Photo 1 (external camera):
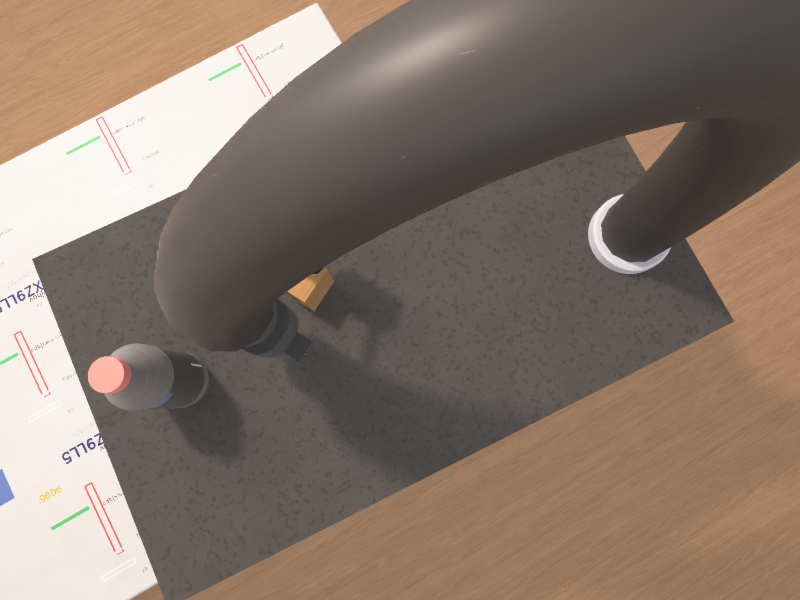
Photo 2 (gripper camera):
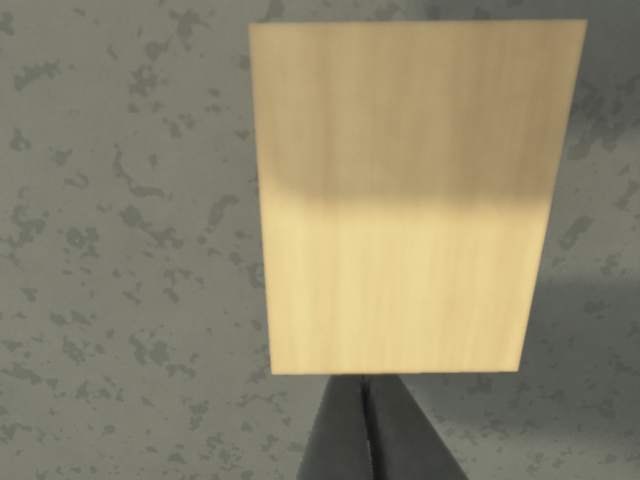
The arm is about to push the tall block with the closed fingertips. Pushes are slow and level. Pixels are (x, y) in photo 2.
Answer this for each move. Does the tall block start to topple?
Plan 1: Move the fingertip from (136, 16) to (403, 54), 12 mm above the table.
No.
